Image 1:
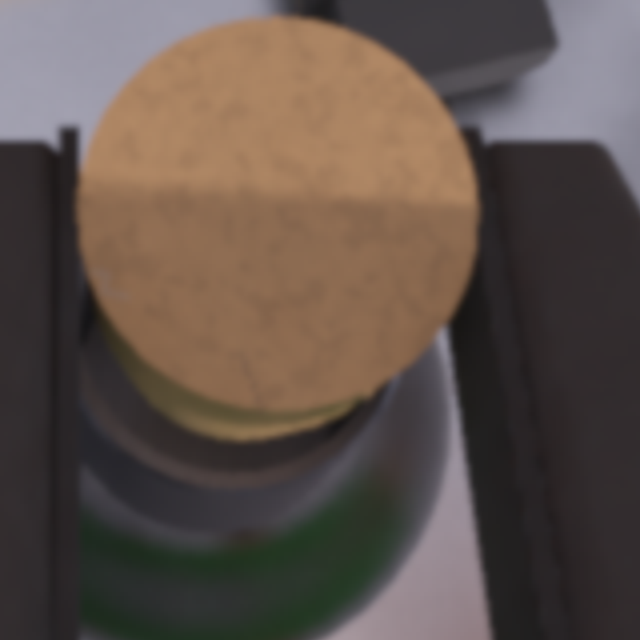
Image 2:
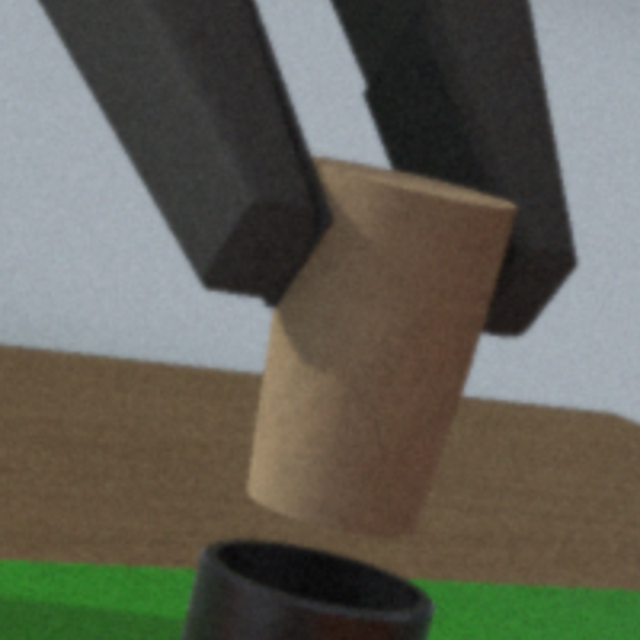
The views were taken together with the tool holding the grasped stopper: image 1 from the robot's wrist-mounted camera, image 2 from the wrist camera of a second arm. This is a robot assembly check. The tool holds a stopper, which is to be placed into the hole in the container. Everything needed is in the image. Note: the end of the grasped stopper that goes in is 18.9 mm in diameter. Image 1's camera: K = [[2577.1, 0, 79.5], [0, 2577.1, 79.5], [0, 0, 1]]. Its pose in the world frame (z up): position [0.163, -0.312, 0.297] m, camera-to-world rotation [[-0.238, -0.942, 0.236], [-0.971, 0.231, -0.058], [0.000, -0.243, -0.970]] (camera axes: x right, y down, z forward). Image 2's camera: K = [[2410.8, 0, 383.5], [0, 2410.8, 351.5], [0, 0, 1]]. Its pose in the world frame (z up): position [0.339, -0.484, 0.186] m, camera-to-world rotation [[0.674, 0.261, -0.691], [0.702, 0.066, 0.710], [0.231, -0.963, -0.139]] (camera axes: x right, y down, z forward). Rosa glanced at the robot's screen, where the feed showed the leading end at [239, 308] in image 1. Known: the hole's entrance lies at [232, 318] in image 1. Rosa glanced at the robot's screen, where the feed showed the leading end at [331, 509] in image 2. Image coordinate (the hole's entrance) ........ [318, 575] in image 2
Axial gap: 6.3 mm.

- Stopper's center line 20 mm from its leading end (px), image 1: [261, 250]
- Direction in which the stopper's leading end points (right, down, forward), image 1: [0.00, 0.24, 0.97]
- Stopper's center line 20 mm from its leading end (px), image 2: [381, 302]
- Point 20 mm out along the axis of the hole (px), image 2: [368, 369]
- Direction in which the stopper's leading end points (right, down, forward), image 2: [-0.23, 0.96, 0.14]
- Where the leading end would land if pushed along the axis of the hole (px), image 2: [316, 574]
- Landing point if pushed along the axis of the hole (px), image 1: [233, 324]
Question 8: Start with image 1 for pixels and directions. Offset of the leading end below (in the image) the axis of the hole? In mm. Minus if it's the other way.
0.4
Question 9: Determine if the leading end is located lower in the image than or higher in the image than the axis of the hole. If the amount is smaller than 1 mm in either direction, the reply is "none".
none
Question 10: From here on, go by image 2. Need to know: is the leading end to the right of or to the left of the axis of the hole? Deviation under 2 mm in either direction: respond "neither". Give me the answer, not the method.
neither
